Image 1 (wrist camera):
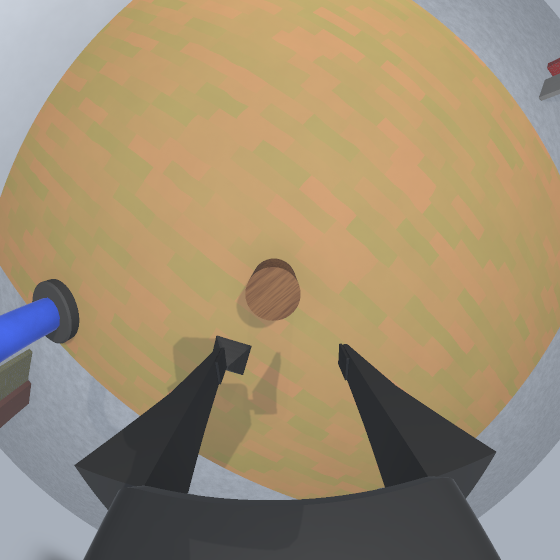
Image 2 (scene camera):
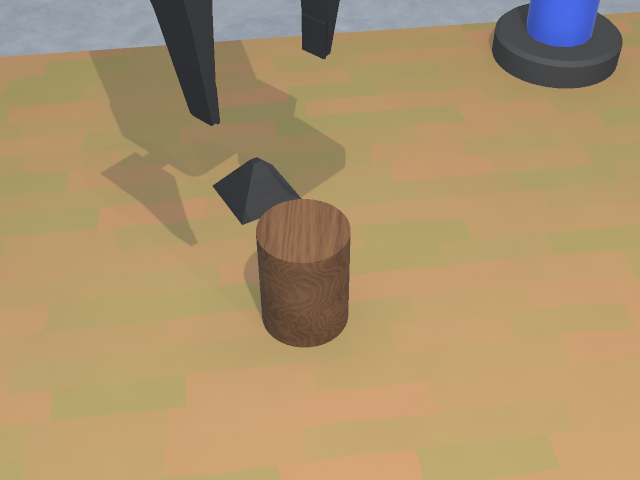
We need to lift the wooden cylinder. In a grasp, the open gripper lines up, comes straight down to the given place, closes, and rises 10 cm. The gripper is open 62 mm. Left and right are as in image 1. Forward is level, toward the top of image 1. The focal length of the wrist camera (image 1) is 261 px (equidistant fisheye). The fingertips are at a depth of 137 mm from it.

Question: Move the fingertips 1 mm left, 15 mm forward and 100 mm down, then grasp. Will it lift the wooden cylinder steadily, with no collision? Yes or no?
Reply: Yes

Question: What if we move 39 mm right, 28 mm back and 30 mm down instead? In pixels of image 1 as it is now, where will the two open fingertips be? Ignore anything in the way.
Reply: (293, 372) and (378, 365)

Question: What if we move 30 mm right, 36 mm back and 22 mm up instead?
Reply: (281, 433) and (391, 421)

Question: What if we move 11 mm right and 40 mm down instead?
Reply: (252, 330) and (341, 326)

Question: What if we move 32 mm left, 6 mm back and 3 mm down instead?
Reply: (175, 361) and (280, 362)

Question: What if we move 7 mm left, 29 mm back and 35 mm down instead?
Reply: (228, 369) and (315, 367)

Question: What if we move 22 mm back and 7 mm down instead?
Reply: (230, 382) and (332, 379)

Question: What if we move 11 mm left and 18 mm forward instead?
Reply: (202, 327) and (320, 324)
